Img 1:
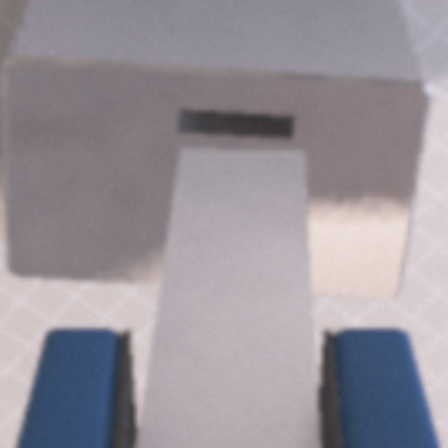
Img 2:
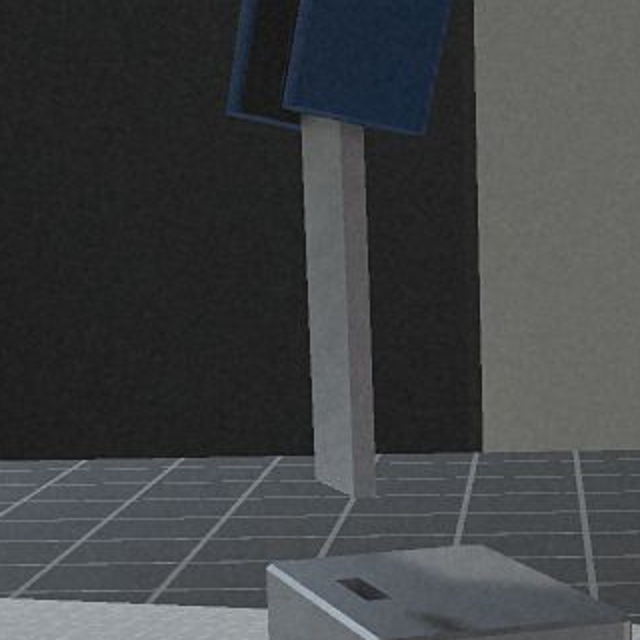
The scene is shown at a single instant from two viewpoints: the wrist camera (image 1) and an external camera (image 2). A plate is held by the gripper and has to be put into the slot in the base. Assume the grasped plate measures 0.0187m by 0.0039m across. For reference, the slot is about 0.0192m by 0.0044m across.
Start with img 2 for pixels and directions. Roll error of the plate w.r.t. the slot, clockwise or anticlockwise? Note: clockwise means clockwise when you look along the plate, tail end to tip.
Anticlockwise
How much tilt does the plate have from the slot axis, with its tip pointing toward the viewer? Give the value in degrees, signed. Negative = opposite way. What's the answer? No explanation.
-3
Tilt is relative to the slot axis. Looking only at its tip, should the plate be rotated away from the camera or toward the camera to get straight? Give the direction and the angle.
Toward the camera, 3°
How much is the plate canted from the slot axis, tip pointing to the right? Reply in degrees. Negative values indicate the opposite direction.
0
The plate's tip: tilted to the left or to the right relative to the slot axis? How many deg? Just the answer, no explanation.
0°
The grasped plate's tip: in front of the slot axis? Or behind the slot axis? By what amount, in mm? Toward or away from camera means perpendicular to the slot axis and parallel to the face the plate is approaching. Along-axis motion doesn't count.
0.2 mm in front
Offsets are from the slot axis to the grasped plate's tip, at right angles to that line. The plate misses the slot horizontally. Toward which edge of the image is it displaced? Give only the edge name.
left
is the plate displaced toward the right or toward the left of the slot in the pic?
toward the left
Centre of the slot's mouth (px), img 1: (236, 124)
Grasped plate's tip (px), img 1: (242, 161)
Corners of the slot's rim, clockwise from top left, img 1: (178, 108), (295, 116), (292, 139), (177, 132)
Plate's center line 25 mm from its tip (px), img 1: (238, 244)
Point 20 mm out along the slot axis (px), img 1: (237, 182)
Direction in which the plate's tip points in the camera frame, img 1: [0.04, -0.46, 0.89]
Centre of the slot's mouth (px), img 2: (363, 589)
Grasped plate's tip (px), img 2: (345, 487)
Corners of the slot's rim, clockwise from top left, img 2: (334, 580), (359, 577), (392, 598), (367, 601)
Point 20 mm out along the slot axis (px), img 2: (359, 472)
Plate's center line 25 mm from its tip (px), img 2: (339, 340)
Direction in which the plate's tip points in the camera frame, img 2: [0.03, 0.98, 0.18]
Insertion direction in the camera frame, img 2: [0.03, 0.99, 0.14]
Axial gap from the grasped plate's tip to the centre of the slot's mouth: 17.5 mm
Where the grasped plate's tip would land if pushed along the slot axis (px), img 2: (348, 589)
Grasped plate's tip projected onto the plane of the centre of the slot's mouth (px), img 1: (240, 111)
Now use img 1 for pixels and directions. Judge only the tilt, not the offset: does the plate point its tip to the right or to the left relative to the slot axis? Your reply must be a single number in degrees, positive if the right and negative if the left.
2
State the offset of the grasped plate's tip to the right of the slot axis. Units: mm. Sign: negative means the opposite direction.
0.8
